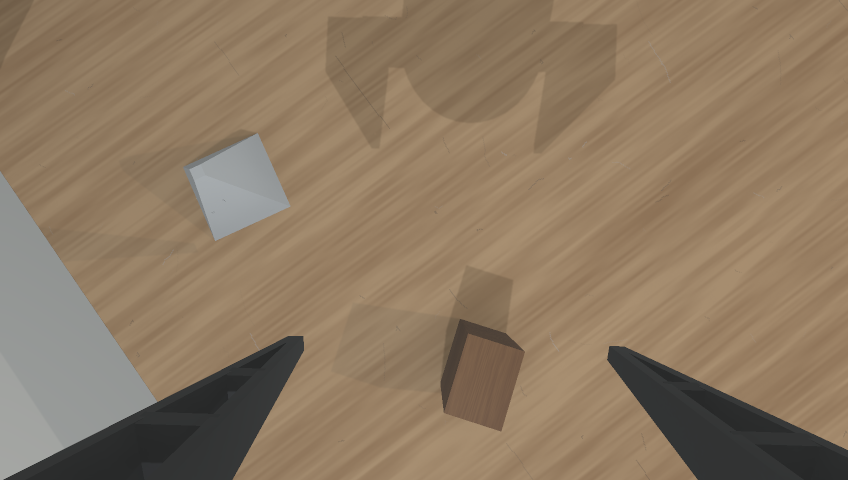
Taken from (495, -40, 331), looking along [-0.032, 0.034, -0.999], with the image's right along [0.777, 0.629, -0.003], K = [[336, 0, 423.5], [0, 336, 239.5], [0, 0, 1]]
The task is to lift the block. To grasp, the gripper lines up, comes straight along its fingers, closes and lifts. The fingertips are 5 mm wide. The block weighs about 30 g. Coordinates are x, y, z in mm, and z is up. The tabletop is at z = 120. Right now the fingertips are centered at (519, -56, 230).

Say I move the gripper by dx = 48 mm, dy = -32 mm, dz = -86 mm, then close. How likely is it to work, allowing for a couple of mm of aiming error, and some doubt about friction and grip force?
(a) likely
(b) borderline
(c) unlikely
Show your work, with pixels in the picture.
Open fingertips: (389, 404) and (556, 409)
Their height above the table: 24 mm
Way in: clear.
The fingers overlap it by 16 mm from their tips.
They meet a corner or a slope.
That's too steep for friction to hold.
Answer: c

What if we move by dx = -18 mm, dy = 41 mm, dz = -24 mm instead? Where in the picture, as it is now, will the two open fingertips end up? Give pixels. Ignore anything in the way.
(359, 211) and (601, 219)
